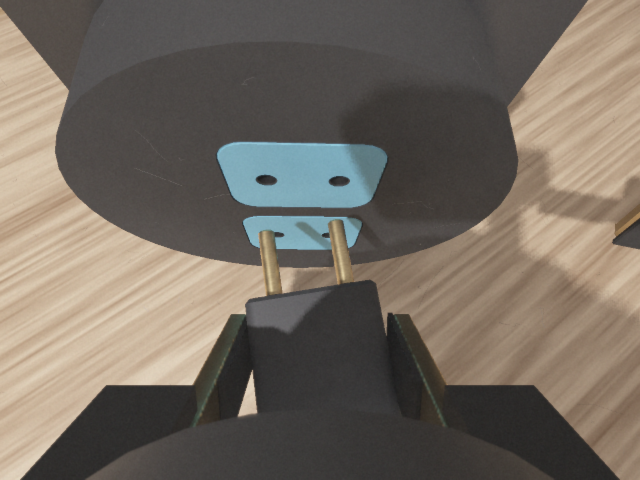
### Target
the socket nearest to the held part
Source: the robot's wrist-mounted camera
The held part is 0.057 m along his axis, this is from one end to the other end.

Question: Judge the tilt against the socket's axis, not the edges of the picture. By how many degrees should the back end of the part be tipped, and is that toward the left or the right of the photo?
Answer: 9°, toward the left.
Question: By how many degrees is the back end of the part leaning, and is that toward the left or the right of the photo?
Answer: 9°, toward the right.
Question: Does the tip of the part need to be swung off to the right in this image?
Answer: Yes.
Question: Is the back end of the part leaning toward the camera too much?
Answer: No
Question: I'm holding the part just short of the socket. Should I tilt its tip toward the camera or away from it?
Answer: Away from the camera.
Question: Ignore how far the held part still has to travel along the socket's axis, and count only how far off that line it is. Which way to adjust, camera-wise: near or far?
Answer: Near.
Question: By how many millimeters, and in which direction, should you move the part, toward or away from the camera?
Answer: 7.7 mm toward the camera
